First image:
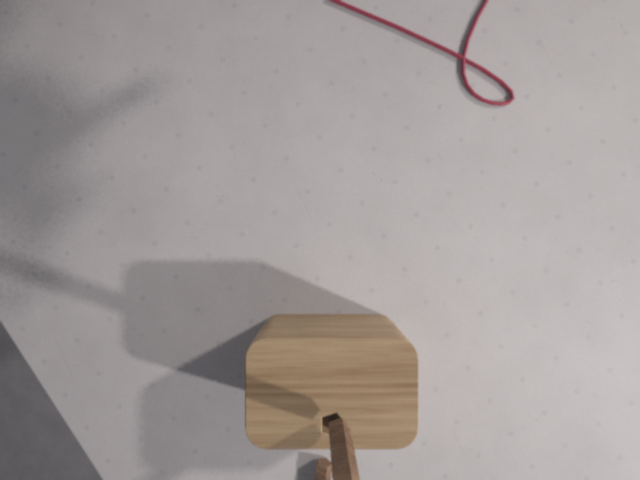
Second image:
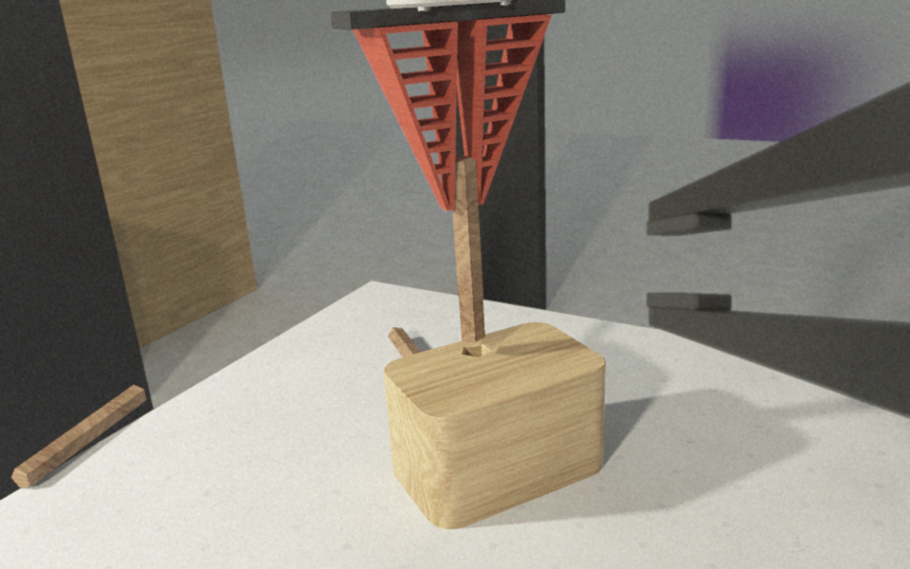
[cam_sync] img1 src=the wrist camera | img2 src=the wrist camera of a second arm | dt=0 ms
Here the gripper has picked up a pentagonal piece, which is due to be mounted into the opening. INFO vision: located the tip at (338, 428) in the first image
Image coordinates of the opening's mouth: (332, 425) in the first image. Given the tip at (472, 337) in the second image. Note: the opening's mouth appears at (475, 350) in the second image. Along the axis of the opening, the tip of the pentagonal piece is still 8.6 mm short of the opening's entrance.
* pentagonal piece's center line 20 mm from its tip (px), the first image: (341, 454)
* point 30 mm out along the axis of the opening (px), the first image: (335, 464)
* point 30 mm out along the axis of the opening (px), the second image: (472, 290)
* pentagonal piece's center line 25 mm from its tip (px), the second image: (469, 286)
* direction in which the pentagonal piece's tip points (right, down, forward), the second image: [0.07, 0.92, 0.37]
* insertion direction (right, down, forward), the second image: [0.05, 0.93, 0.37]
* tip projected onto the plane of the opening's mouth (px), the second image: (473, 354)
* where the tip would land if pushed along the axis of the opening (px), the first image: (337, 418)
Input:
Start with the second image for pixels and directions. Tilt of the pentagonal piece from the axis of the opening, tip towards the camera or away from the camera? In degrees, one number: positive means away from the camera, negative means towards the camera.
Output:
0.5
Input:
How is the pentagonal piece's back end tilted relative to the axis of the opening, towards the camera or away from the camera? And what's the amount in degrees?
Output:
0.5 degrees towards
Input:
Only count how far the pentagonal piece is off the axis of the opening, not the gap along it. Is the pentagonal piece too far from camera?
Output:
No
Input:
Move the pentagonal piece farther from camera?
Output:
Yes
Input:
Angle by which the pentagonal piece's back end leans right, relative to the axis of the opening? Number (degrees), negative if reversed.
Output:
-0.8
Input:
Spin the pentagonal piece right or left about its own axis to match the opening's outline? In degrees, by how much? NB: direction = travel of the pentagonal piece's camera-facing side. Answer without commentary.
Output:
0.0 degrees
